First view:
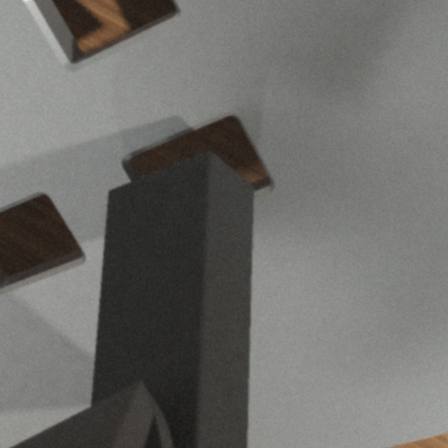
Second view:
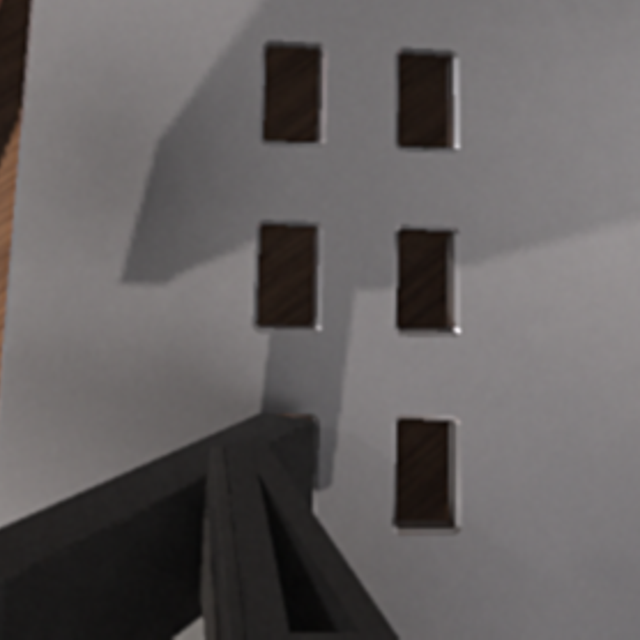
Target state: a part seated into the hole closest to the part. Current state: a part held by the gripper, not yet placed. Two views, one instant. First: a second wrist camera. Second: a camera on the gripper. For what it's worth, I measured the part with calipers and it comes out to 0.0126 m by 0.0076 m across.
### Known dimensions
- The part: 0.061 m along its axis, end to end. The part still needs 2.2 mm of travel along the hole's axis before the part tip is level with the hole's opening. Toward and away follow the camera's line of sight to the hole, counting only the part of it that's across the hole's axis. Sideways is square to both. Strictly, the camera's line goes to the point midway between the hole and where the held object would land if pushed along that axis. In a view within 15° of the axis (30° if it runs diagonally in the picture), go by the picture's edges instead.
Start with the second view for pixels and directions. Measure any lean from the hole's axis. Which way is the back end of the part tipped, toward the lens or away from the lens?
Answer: Toward the lens

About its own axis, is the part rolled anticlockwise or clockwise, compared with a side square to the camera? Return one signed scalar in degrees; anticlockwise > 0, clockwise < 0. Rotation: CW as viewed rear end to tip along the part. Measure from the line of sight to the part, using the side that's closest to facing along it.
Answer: -33

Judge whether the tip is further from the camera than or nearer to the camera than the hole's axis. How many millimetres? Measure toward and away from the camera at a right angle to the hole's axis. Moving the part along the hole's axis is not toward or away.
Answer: 1 mm nearer

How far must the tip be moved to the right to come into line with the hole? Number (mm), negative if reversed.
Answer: -1

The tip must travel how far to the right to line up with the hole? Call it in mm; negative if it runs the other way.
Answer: -1

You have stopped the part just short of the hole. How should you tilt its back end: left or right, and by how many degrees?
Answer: Right, 26°

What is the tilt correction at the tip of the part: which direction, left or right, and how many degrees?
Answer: Left, 26°
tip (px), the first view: [180, 187]
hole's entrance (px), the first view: [196, 174]
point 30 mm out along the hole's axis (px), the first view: [76, 335]
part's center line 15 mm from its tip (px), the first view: [173, 322]
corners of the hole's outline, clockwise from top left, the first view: [124, 161], [232, 115], [271, 187], [163, 228]
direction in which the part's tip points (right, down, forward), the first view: [0.05, -0.89, 0.45]
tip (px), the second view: [286, 470]
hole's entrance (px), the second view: [283, 474]
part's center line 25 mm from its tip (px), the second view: [191, 526]
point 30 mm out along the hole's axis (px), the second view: [333, 570]
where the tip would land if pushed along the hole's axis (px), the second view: [283, 464]
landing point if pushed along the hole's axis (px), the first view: [188, 177]

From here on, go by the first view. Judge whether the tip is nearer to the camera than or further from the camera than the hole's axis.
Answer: further

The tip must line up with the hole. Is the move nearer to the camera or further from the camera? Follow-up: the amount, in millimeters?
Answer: 1 mm nearer

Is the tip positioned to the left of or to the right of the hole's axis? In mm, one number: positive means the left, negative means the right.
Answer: 0
